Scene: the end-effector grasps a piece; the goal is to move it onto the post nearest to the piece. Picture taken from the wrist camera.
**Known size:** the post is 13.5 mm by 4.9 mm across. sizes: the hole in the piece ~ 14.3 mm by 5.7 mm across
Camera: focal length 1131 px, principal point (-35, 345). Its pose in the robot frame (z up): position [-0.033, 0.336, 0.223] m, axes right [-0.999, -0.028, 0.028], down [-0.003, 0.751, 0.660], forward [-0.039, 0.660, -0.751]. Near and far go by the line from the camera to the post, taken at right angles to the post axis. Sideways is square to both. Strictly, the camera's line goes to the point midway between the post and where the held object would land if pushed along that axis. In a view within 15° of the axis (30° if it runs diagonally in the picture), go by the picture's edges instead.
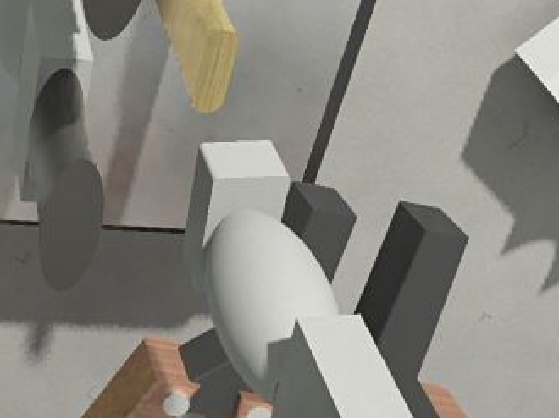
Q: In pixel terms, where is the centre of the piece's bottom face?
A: (224, 198)
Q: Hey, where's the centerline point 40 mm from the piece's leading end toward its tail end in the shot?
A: (313, 406)
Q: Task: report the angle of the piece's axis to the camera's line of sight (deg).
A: 38 degrees
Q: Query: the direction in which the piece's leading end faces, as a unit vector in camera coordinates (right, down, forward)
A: [-0.07, -0.67, 0.74]
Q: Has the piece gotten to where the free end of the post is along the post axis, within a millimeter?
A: No
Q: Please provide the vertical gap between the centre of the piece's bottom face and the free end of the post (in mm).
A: 23.4 mm
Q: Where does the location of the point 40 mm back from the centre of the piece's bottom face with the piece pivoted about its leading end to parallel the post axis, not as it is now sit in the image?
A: (298, 404)
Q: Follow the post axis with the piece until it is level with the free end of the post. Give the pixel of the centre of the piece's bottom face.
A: (193, 111)
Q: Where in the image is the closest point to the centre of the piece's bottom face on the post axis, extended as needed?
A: (248, 157)
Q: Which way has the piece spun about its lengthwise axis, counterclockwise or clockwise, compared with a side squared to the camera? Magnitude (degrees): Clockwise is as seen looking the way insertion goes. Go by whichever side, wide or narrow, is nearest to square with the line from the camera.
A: Clockwise, 27 degrees
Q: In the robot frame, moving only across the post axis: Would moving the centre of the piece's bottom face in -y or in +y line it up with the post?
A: -y
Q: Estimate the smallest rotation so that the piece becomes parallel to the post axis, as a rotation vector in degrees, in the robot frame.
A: [1, 3, 0]
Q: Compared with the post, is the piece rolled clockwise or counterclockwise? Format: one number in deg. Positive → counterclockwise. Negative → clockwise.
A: 5
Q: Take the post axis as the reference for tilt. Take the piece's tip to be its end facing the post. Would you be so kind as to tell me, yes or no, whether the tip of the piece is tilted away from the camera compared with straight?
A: No
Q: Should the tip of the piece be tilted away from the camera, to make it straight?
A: Yes
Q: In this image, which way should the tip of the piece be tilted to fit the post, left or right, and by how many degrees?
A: Right, 2 degrees
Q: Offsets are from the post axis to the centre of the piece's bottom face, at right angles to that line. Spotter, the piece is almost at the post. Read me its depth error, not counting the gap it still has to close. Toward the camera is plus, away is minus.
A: -4.9 mm
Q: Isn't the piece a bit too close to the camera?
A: No
